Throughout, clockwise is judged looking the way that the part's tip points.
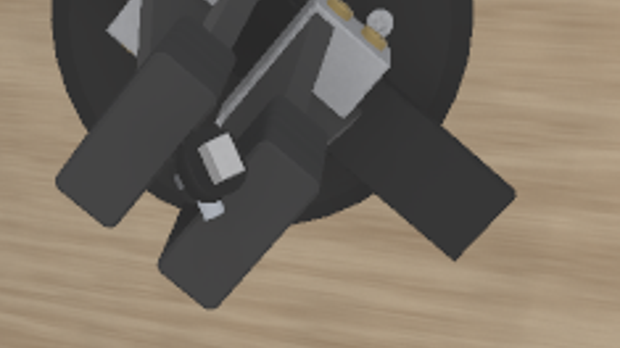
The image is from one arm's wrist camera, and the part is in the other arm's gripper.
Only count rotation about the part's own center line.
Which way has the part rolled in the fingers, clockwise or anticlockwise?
anticlockwise

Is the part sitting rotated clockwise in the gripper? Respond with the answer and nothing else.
no
